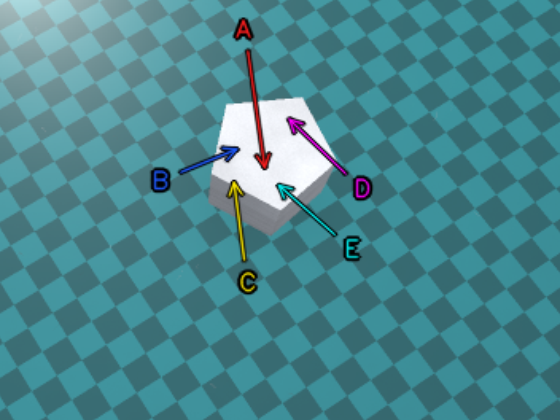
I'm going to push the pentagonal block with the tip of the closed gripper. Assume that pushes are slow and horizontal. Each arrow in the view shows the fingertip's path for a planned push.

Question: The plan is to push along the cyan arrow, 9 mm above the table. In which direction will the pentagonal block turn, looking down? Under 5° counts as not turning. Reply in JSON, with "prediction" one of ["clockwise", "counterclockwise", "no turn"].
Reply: {"prediction": "no turn"}
